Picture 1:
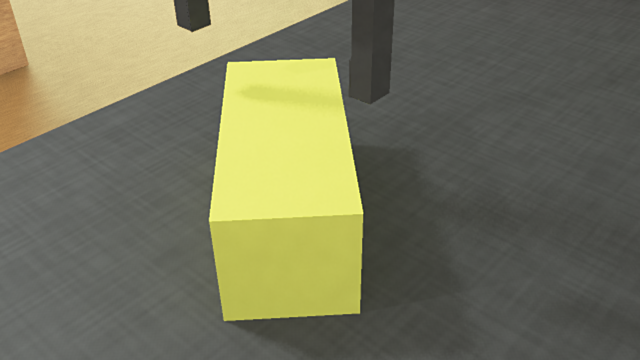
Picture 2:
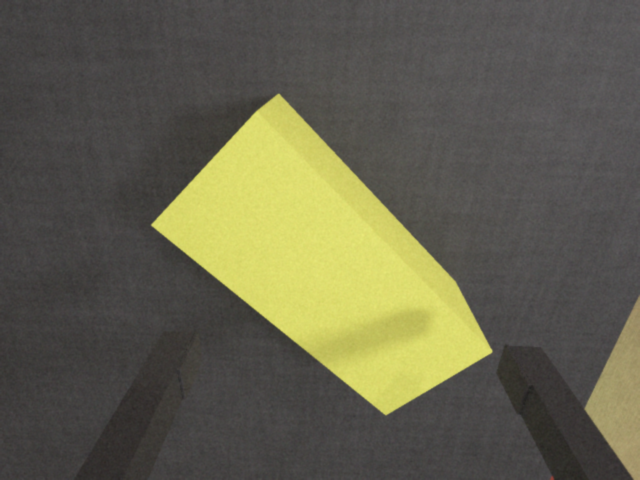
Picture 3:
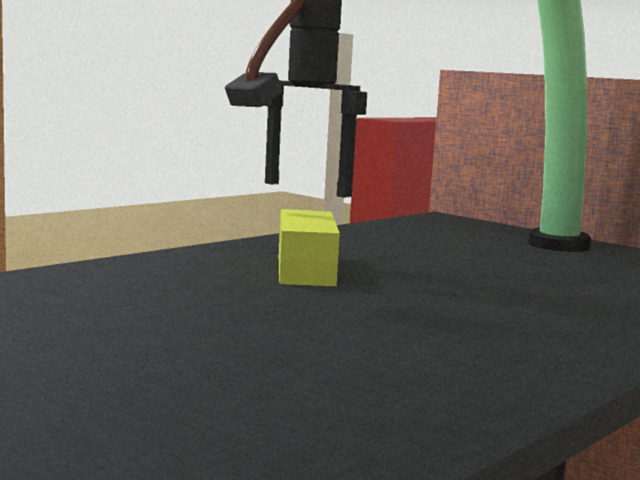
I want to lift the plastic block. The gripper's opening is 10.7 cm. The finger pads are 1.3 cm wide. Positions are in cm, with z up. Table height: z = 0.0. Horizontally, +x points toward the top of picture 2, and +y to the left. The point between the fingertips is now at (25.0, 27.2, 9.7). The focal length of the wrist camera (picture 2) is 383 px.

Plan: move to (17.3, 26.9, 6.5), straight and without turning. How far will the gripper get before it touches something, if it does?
All the way

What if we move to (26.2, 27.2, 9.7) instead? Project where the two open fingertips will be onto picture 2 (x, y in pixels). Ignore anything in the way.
(196, 320) and (507, 332)

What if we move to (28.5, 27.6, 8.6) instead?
(184, 245) and (495, 257)

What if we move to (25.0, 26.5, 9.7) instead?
(220, 346) and (520, 358)

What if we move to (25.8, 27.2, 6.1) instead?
(224, 274) and (471, 283)
